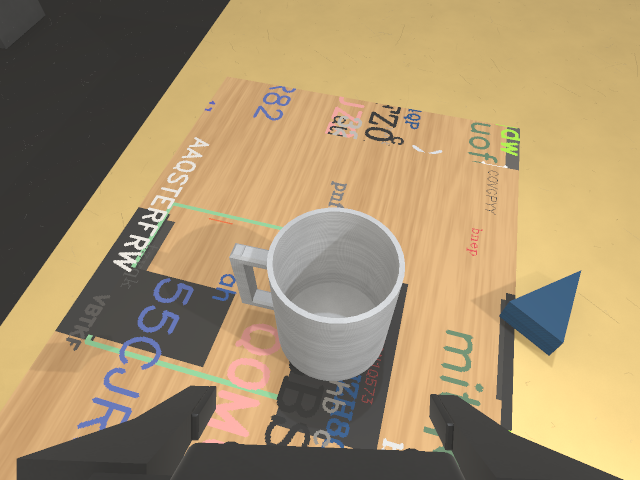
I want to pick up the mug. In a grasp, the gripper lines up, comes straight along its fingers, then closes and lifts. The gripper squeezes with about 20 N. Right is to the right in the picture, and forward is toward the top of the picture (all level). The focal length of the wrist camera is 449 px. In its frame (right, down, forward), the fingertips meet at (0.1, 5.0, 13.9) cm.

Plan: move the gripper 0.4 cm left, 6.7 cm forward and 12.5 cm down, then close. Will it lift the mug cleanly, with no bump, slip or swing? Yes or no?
No

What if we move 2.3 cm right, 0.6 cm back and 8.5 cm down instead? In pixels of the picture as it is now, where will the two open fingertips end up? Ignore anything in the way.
(299, 466) and (444, 472)

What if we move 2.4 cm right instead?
(294, 397) and (508, 405)
